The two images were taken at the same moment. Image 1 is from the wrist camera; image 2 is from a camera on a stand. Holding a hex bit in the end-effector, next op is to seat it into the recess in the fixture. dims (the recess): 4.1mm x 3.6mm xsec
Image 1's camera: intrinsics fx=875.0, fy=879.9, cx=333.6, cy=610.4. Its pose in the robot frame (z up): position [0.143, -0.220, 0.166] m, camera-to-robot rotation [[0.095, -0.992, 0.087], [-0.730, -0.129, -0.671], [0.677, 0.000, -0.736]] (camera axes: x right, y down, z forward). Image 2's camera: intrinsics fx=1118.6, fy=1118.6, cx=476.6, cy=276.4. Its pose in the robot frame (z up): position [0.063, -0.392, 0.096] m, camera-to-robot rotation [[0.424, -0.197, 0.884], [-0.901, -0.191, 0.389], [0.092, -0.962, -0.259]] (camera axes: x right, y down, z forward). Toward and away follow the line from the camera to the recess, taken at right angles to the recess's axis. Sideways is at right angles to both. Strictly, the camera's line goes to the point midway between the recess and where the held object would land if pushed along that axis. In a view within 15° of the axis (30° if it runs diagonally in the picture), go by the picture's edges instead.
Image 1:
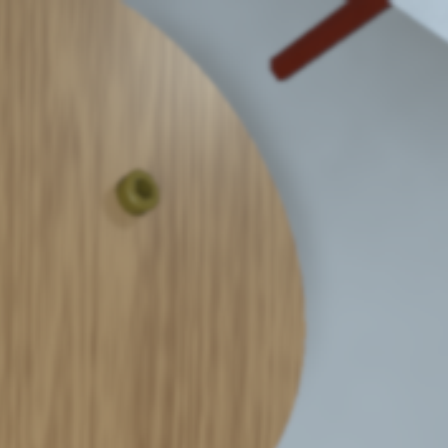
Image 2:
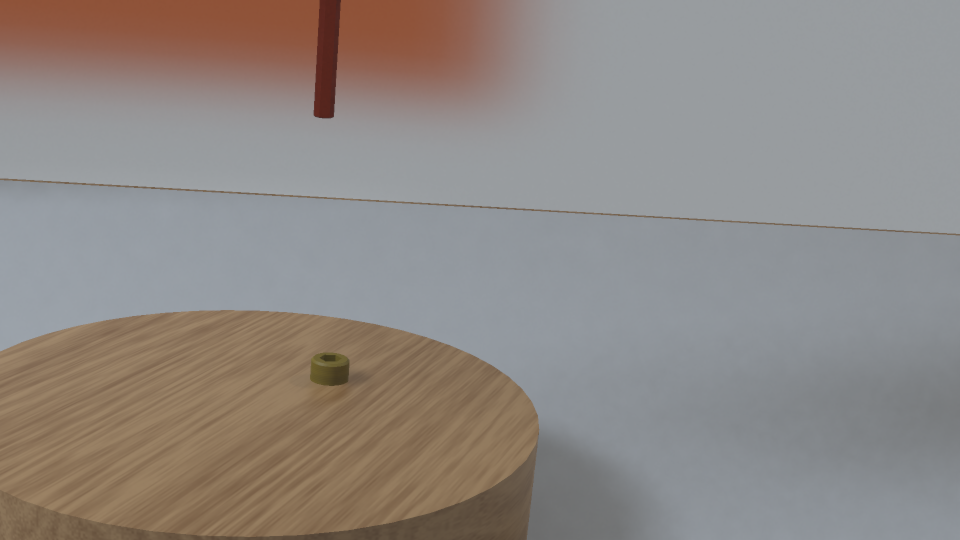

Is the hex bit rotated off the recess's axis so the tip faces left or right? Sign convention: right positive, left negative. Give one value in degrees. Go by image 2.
0

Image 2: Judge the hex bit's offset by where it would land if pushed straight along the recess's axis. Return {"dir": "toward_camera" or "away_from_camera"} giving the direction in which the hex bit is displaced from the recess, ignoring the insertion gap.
{"dir": "away_from_camera"}

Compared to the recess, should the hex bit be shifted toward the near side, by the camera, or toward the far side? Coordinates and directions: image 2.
Toward the near side, 1.7 mm.
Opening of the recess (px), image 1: (144, 188)
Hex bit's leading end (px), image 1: (277, 70)
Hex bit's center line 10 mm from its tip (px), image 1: (325, 35)
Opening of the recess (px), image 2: (330, 358)
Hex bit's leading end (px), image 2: (323, 117)
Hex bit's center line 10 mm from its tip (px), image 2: (327, 58)
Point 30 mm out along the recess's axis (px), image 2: (340, 196)
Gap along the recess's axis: 43.3 mm
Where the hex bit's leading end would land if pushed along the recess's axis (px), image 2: (310, 354)
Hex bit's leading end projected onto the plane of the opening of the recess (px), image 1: (123, 181)
